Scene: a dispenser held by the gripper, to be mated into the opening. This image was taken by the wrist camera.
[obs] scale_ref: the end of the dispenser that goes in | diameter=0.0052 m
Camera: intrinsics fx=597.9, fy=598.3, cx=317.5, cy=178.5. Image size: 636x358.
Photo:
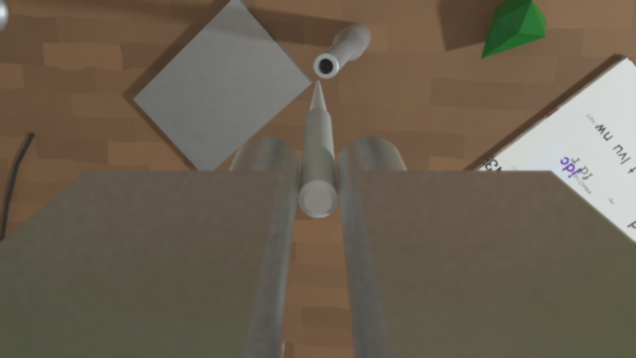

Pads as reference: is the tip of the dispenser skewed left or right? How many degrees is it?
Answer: 0.0°
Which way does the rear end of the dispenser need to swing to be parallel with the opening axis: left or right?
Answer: Left
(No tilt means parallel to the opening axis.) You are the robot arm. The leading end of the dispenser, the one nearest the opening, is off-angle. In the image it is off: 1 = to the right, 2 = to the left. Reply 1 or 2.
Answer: 2
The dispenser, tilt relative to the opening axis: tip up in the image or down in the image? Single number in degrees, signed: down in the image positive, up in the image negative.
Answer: -0.6
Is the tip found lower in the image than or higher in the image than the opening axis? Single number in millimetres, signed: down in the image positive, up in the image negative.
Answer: 0.4
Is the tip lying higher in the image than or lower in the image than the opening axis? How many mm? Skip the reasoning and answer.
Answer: Lower, 0.4 mm
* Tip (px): [317, 81]
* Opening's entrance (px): [325, 66]
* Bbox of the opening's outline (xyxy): [317, 58, 333, 74]
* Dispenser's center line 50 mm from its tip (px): [317, 115]
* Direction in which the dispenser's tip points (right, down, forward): [0.00, -0.32, 0.95]
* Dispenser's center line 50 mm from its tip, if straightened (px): [287, 113]
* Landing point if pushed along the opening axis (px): [332, 67]
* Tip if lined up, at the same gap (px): [310, 80]
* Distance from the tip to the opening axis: 2.6 mm
